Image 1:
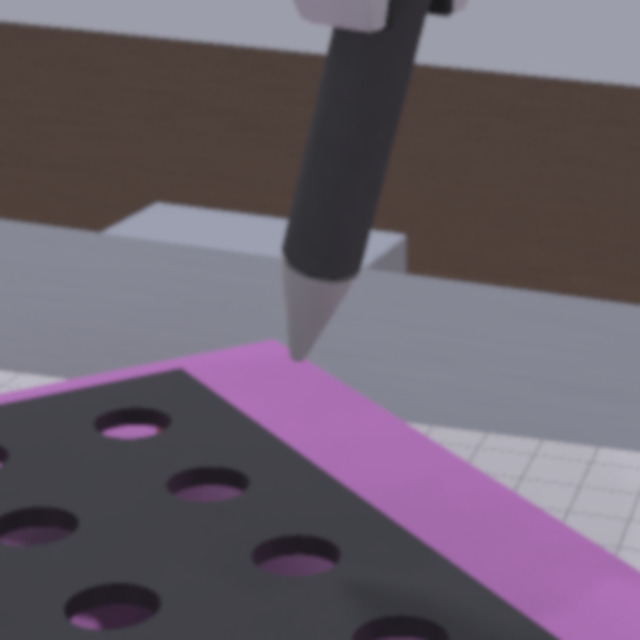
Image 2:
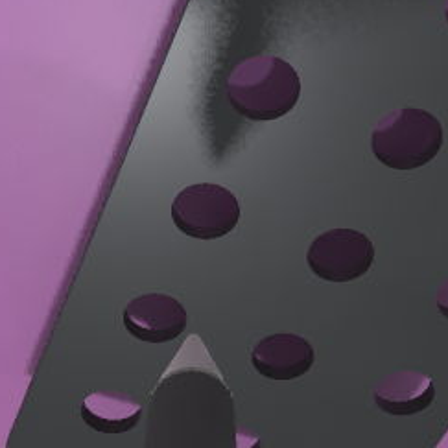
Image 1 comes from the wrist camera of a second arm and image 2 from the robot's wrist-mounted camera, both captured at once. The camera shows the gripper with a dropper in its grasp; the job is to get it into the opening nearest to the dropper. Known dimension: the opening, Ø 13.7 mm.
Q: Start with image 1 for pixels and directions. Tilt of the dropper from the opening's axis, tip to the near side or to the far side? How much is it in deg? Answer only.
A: far side, 11°
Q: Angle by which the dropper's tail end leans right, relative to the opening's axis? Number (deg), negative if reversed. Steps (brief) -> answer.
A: Tip at (297, 357)
50 mm back along its center line: (372, 48)
If it were straight, that would be at (296, 20)
The difference has a component of 74.7 px right
At about 7.33 px/mm, that's 74.7 / 7.33 = 10.2 mm
Its tail end leans asin(10.2 / 50) = 12° that way, so its tip points left
Answer: 12
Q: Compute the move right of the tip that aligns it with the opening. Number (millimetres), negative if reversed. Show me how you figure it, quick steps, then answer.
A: Tip at (297, 357), opening at (296, 554)
Gap along the axis ≈ 31.4 mm
Pushed straight in, it lands at (297, 549)
Its miss has a component of 1.0 px right
Scale that way ≈ 6.59 px/mm
Offset = 1.0 / 6.59 = 0.2 mm
Answer: -0.2
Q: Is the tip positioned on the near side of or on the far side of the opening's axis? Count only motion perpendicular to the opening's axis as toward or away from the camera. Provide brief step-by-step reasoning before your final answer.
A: Image 1: tip at (297, 357), opening at (296, 554)
Image 2: tip at (193, 340), opening at (205, 211)
Let g be the gap along the axis, d the offset away from image 1's camera, and s the offset to the right in image 1
s ≈ 0.1 mm
In image 1 it looks 28.8 mm out along the axis: 0.89 g + 0.46 d = 28.8
In image 2 it looks -1.5 mm across the axis (right is positive): -0.76 d - 0.65 s = -1.5
Solving: g = 31.4 mm, d = 1.9 mm
Answer: far side
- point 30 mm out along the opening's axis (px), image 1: (296, 371)
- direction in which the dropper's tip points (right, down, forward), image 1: [-0.26, 0.85, 0.45]
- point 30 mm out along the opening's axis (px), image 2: (203, 328)
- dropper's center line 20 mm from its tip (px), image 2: (191, 424)
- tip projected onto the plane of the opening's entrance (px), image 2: (197, 216)
